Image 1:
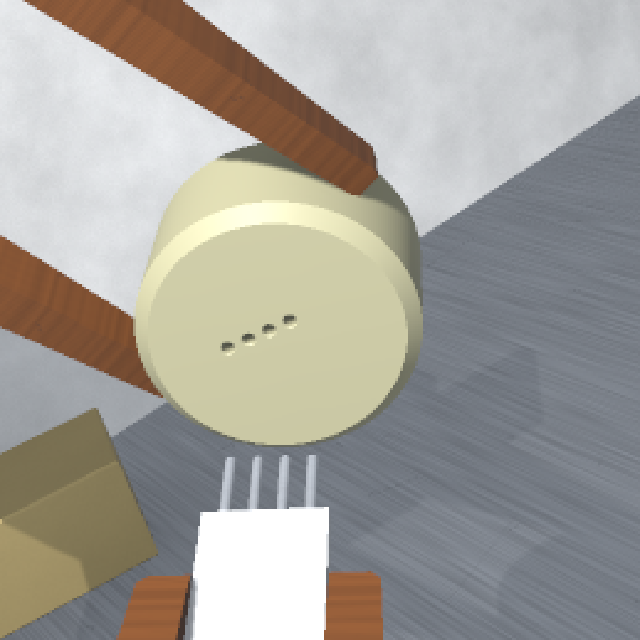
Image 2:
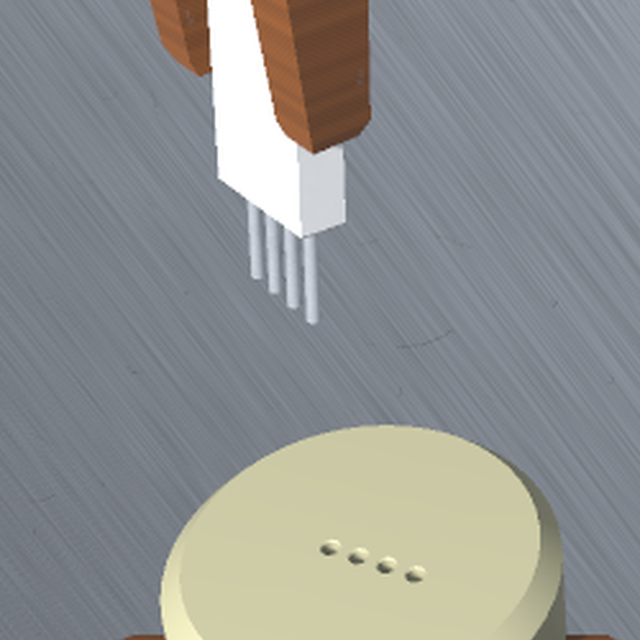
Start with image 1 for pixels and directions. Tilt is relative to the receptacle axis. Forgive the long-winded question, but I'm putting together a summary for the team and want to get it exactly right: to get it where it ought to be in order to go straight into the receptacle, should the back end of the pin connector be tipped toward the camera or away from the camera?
Toward
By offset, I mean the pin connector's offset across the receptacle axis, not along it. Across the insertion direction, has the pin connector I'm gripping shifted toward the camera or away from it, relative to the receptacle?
It has shifted toward the camera.
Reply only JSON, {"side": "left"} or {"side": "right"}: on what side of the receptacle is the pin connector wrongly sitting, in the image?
{"side": "right"}
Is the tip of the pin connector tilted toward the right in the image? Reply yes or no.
no
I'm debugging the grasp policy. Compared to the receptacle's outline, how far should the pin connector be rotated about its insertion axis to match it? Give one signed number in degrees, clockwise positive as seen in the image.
-25.8°
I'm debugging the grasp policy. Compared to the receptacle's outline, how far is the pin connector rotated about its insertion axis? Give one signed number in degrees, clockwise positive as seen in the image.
25.8°
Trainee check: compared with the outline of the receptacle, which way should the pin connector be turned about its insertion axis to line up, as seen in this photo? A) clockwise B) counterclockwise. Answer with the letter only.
B
